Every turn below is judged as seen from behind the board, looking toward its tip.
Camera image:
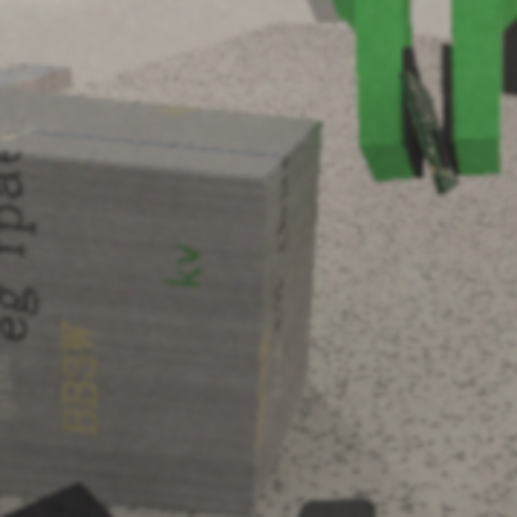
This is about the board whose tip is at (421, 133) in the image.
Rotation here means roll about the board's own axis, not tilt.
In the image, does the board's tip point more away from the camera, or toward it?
toward

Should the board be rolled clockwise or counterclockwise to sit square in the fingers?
counterclockwise

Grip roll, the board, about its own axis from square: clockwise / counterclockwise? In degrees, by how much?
clockwise, 14.6°
